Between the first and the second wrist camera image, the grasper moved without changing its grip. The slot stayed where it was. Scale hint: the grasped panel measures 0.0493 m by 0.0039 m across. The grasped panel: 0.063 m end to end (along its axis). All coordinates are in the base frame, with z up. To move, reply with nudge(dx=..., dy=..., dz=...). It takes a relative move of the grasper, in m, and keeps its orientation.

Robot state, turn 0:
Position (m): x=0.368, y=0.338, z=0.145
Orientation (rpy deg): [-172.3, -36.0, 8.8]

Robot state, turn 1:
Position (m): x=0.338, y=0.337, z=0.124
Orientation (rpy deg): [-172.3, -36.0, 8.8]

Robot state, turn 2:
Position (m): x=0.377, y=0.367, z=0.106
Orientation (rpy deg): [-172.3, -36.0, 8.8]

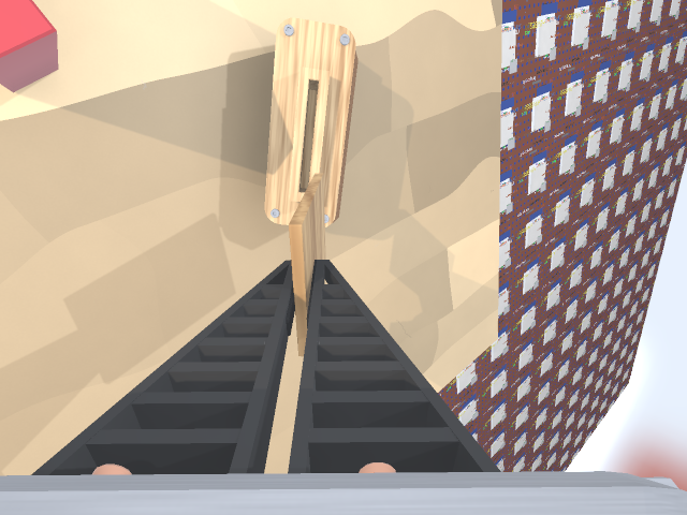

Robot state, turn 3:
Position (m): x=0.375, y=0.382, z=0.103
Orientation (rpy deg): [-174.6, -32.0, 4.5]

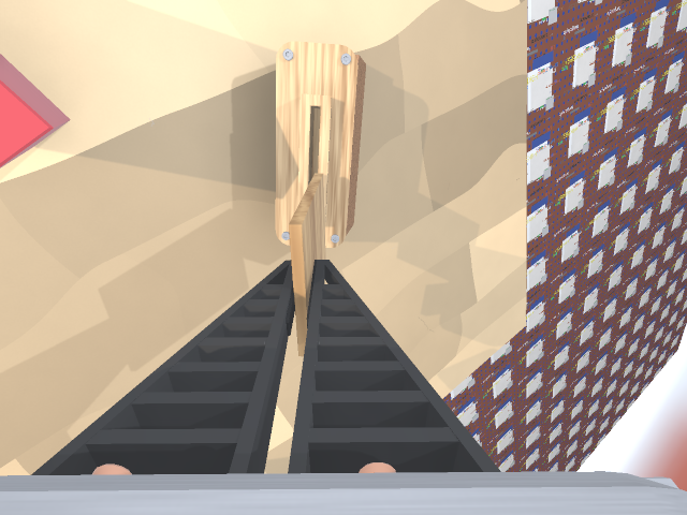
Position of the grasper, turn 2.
x=0.377, y=0.367, z=0.106

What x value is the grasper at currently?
0.375 m
